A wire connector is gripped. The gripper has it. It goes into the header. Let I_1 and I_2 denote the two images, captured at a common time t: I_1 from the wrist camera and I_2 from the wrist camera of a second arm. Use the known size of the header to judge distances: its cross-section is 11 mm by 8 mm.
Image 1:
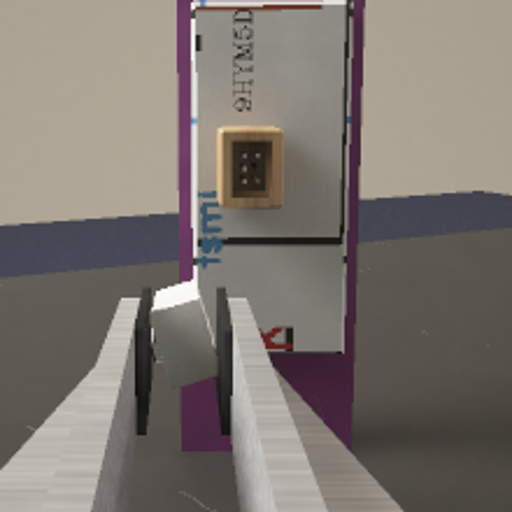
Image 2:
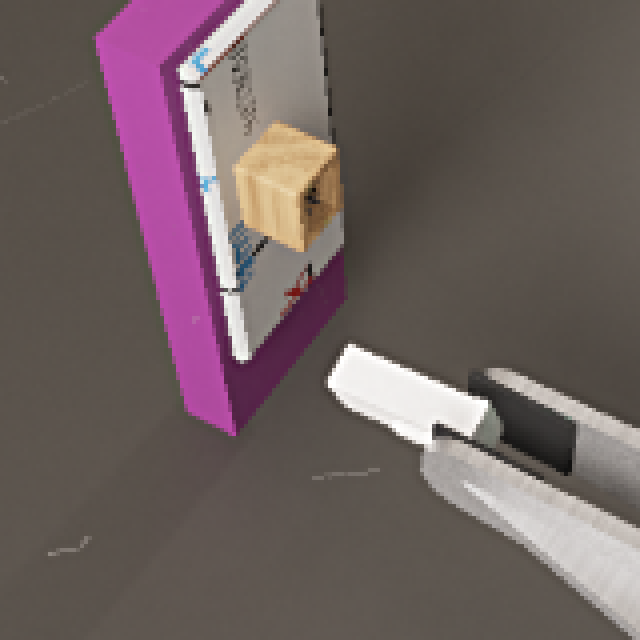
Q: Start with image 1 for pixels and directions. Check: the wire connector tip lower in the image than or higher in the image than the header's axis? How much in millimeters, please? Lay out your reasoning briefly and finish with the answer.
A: Tip at (184, 312), header at (251, 169)
Gap along the axis ≈ 11.9 mm
Pushed straight in, it lands at (184, 296)
Its miss has a component of 127.0 px toward the bottom of the picture
Scale that way ≈ 5.03 px/mm
Offset = 127.0 / 5.03 = 25.2 mm
Answer: lower, 25.2 mm

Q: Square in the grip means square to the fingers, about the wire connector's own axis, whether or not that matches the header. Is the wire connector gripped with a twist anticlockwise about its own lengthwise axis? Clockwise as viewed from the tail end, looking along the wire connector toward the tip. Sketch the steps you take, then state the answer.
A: Across its tip, its midline runs from (165, 318) to (204, 306)
Square in the fingers, that would run from (164, 312) to (204, 312)
So it's rolled about 17° anticlockwise
Answer: yes

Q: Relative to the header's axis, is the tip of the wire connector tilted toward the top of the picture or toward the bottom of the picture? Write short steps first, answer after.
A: Tip at (184, 312)
20 mm back along its center line: (184, 334)
If it were straight, that would be at (184, 345)
The difference has a component of 11.7 px toward the top of the picture
At about 6.06 px/mm, that's 11.7 / 6.06 = 1.9 mm
Its tail end leans asin(1.9 / 20) = 5° that way, so its tip points toward the bottom of the picture
Answer: down

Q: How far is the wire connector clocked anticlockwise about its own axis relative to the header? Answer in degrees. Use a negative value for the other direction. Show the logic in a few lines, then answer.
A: Across its tip, its midline runs from (165, 318) to (204, 306)
Matched to the header, that would run from (164, 312) to (204, 312)
So it's rolled about 17° anticlockwise
Answer: 17

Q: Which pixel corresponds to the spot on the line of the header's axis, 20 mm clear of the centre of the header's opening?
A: (262, 179)

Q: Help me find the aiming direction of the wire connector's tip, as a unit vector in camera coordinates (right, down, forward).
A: [0.00, -0.08, 1.00]

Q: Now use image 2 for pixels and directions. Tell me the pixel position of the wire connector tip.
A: (346, 375)

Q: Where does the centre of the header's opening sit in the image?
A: (321, 201)

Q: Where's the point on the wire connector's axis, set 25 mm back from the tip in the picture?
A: (472, 430)

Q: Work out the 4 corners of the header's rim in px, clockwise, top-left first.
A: (332, 163), (336, 206), (309, 238), (304, 195)

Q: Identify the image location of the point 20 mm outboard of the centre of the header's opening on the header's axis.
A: (424, 249)

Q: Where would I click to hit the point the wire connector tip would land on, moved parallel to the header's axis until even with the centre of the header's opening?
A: (288, 346)

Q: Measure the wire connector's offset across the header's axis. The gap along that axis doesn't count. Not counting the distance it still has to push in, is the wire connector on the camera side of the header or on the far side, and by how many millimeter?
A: On the far side, 14.8 mm.
